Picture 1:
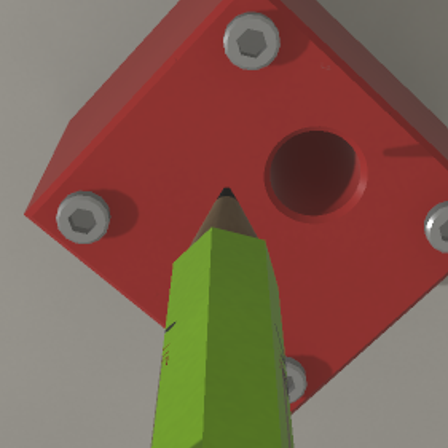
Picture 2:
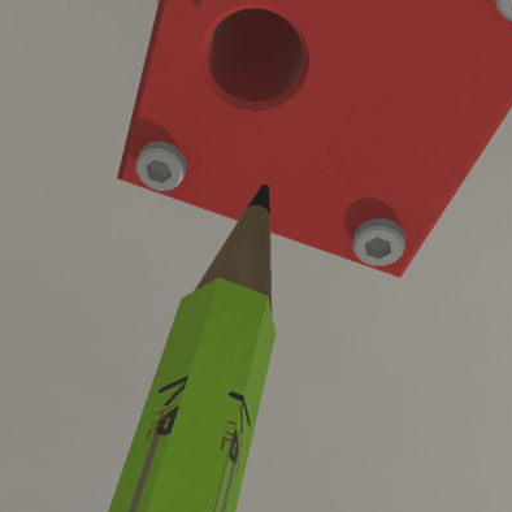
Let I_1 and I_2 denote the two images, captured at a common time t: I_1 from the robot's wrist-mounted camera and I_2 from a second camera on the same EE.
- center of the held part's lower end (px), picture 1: (226, 191)
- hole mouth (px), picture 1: (315, 176)
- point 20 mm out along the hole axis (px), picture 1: (331, 241)
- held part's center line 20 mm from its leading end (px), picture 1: (226, 266)
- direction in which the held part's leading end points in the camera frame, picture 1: [0.01, -0.37, 0.93]
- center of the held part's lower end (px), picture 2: (264, 188)
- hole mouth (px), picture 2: (253, 60)
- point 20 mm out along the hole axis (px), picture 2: (218, 156)
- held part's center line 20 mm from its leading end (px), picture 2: (232, 302)
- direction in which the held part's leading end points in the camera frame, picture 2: [0.27, -0.73, 0.62]
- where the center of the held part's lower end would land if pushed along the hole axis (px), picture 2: (277, 143)
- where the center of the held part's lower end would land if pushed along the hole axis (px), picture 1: (226, 163)
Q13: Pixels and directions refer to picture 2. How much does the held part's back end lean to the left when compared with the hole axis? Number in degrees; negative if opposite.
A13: 0
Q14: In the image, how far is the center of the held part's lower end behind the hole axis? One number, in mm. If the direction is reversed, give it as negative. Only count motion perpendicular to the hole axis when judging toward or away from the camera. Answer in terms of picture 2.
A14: 9
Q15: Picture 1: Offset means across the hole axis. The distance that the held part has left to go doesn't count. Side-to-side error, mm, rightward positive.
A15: -11 mm
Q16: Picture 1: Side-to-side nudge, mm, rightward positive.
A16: 11 mm
